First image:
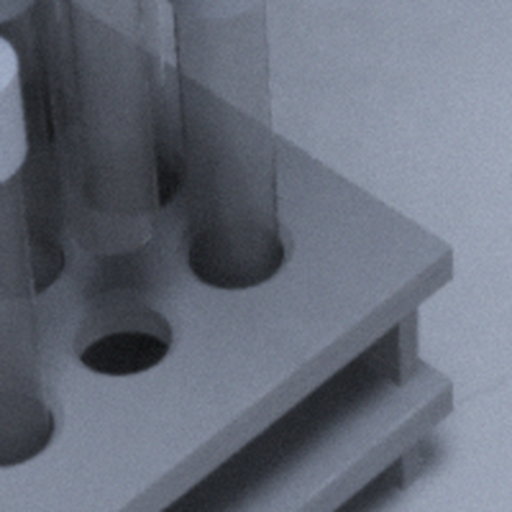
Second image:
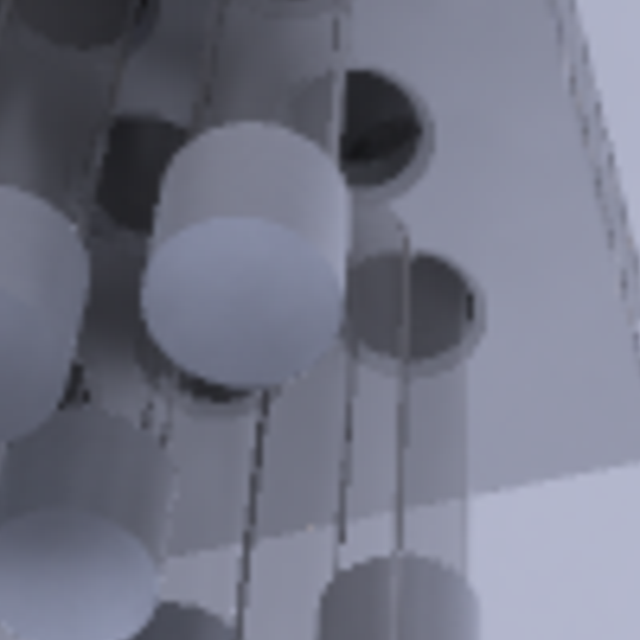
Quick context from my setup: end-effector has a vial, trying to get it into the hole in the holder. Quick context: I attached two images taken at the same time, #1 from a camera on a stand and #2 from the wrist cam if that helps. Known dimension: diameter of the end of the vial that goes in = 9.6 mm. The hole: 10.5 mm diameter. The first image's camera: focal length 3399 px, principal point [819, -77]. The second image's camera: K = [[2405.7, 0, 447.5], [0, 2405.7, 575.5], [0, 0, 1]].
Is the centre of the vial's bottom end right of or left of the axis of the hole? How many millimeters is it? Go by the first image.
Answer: right, 0.1 mm
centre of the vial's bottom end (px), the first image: [112, 224]
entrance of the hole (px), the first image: [122, 332]
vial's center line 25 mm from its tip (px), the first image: [95, 45]
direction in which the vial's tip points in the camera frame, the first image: [-0.06, 0.76, 0.64]
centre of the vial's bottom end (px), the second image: [345, 243]
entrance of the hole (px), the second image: [353, 137]
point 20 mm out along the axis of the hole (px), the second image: [343, 273]
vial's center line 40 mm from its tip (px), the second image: [319, 594]
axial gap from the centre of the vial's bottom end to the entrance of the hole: 16.1 mm
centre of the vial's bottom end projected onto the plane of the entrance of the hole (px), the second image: [353, 135]
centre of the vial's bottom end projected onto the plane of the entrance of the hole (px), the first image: [123, 331]
